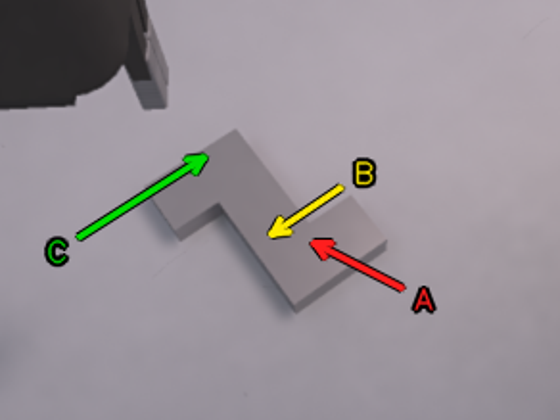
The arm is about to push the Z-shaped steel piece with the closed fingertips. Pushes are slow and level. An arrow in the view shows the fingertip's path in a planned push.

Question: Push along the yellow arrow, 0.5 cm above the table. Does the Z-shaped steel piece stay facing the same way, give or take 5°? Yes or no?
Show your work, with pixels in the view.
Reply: The push goes from (340, 187) to (272, 234).
In the view, it goes mostly left.
The center of mass is at (265, 218).
The push's line passes below the center of mass.
Pushing left, below the center of mass, turns it clockwise.
Answer: No
